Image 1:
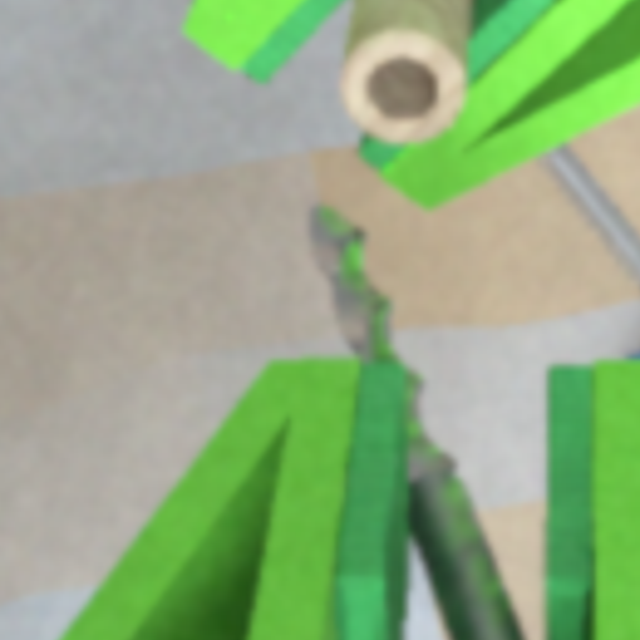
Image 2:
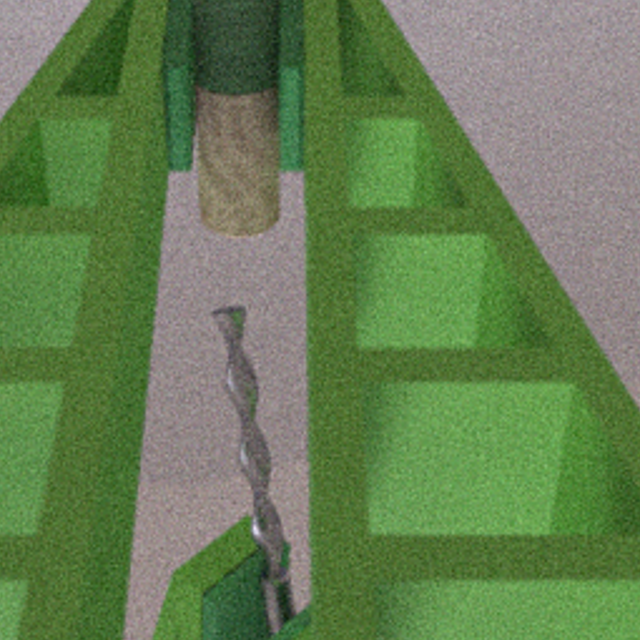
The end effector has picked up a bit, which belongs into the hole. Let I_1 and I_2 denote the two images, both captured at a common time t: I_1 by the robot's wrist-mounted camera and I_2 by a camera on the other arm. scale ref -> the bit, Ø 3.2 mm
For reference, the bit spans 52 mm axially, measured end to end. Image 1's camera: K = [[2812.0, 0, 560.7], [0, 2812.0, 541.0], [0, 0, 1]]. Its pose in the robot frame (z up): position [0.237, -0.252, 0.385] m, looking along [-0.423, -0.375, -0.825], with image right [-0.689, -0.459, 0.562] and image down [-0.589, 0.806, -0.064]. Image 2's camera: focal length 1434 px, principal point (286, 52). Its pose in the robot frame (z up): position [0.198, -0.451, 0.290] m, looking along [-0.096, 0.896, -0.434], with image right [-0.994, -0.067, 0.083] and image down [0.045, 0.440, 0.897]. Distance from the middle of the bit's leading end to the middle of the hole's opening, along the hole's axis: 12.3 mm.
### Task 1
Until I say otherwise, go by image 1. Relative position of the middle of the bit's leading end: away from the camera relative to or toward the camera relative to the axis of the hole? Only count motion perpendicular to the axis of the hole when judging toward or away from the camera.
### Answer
away
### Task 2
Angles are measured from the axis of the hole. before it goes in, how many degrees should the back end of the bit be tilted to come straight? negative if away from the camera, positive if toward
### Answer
-5°
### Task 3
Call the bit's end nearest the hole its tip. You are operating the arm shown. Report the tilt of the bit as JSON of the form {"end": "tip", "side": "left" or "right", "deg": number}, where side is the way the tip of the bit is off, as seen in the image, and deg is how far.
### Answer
{"end": "tip", "side": "left", "deg": 13}
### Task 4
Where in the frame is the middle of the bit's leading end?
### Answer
(332, 223)
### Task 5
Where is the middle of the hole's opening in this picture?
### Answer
(402, 91)
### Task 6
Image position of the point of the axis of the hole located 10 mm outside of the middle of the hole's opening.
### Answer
(393, 174)
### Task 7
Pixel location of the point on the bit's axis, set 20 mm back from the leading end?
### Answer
(399, 403)
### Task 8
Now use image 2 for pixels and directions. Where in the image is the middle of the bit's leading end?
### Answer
(228, 309)
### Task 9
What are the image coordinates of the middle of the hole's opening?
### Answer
(239, 218)
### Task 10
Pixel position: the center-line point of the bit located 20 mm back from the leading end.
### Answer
(260, 495)
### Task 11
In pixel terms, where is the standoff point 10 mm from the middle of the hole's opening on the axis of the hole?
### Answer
(241, 311)
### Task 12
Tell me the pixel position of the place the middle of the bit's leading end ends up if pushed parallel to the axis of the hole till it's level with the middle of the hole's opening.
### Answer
(226, 198)
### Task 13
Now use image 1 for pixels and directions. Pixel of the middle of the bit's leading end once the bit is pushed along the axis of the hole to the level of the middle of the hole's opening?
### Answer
(347, 118)
